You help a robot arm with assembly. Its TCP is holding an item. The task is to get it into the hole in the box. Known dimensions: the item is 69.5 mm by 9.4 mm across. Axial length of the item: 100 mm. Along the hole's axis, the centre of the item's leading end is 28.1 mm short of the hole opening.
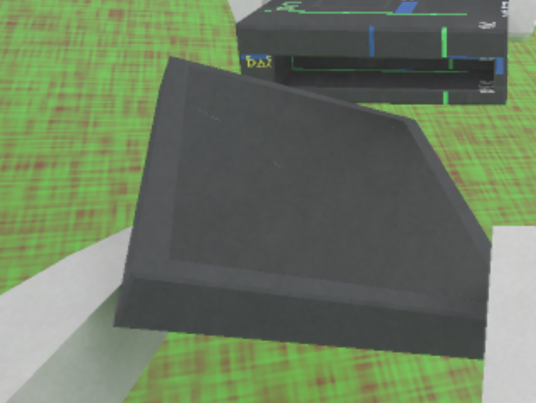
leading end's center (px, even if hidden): [297, 104]
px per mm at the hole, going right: 3.1
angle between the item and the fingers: 21 degrees
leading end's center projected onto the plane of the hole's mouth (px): [322, 73]
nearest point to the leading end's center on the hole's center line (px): [367, 104]
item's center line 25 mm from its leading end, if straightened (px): [268, 138]

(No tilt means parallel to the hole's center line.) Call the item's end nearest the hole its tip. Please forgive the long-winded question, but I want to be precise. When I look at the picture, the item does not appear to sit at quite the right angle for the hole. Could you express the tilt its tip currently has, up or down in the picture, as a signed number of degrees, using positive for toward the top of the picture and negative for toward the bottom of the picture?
+3°

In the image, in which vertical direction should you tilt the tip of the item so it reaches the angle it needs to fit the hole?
Down

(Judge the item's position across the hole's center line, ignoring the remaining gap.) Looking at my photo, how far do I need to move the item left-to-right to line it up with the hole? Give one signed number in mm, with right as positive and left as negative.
+20.0 mm

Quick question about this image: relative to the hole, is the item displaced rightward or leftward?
It's displaced leftward.

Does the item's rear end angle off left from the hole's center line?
no

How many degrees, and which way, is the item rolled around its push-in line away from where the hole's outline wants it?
23° clockwise.

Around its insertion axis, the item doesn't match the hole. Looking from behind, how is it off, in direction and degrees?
Clockwise by 23°

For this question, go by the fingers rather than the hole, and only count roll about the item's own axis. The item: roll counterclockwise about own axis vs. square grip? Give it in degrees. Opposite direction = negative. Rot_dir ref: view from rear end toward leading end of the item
-23

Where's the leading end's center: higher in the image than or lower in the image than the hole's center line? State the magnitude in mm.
0.3 mm higher
